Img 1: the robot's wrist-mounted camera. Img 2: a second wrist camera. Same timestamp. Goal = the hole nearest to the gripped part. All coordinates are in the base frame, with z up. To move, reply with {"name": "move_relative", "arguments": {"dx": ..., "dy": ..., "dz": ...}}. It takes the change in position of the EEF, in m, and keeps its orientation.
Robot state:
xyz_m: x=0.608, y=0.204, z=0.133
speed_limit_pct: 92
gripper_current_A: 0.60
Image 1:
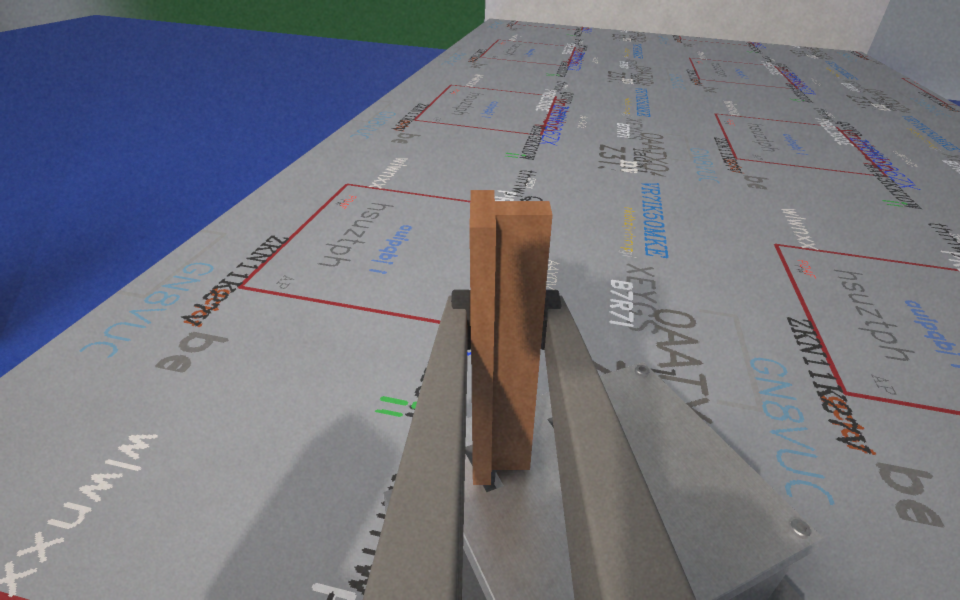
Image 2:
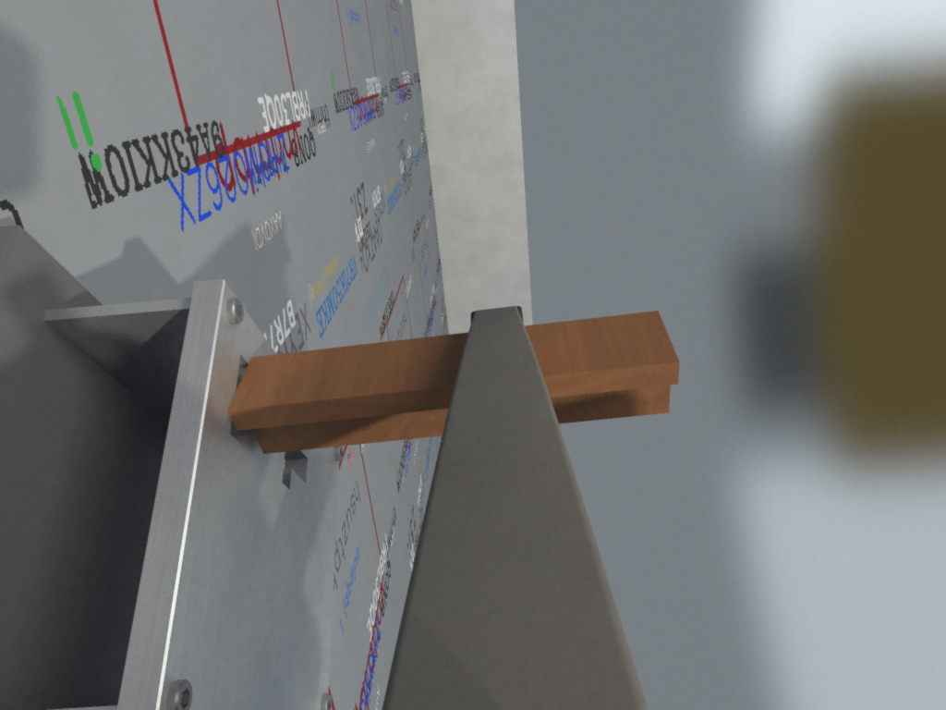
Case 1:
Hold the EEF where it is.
{"name": "move_relative", "arguments": {"dx": 0.000, "dy": 0.000, "dz": 0.000}}
